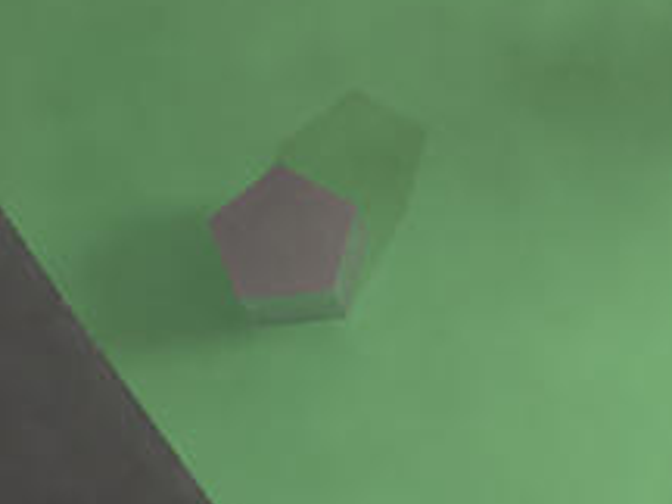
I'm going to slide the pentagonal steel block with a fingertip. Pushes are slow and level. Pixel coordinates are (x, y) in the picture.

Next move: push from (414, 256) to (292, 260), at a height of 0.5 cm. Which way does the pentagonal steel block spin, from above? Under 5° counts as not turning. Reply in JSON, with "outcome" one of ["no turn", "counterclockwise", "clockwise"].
{"outcome": "no turn"}
